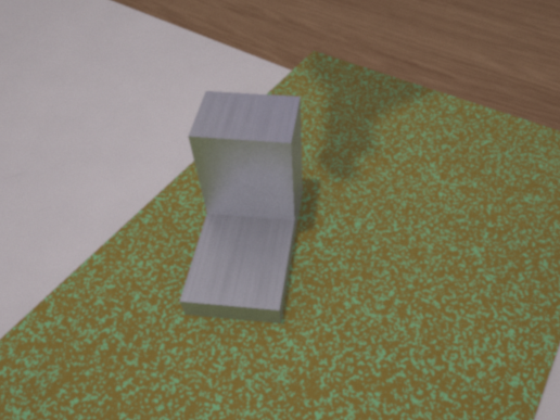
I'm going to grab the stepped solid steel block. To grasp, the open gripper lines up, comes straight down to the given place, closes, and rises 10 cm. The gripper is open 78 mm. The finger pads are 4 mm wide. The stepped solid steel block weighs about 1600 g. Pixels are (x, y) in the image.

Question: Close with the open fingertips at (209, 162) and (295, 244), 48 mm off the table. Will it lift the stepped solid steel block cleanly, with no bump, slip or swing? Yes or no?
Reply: No
